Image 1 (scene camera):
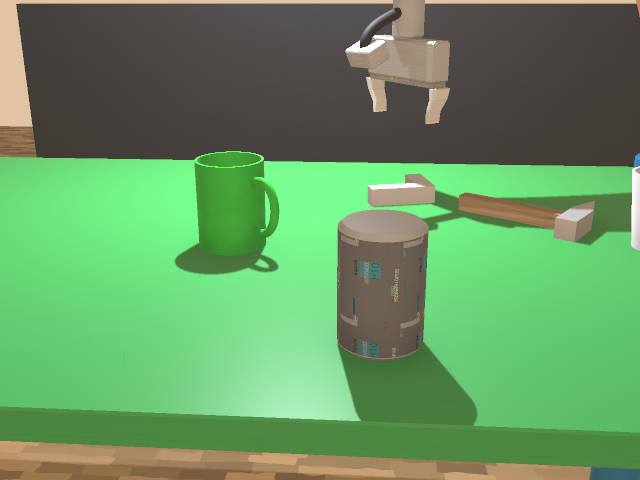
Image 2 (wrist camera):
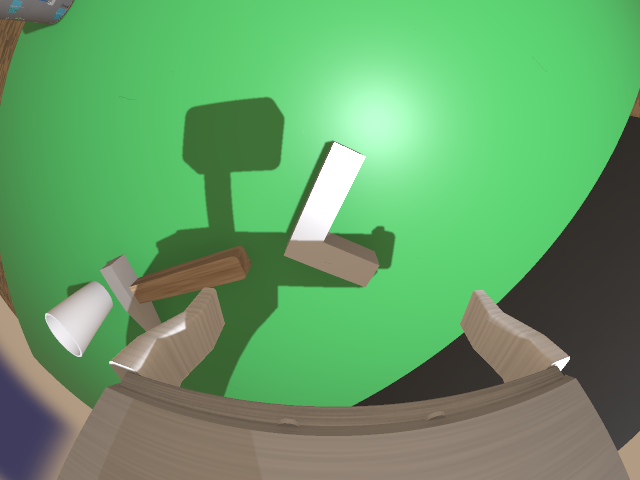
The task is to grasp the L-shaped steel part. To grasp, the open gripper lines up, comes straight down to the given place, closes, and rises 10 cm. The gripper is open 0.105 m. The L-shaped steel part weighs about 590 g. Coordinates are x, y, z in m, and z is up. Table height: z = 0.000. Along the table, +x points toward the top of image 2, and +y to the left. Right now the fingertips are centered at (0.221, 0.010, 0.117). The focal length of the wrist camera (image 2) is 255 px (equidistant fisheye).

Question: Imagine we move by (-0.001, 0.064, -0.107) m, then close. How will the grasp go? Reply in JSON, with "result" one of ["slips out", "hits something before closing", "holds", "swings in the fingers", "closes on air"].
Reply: {"result": "hits something before closing"}

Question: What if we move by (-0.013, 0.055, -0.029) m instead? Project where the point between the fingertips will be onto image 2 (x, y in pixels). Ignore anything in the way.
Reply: (239, 291)

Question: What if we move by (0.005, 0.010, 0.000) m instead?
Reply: (323, 305)

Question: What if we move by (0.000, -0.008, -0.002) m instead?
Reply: (368, 310)

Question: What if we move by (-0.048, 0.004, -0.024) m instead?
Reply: (333, 346)
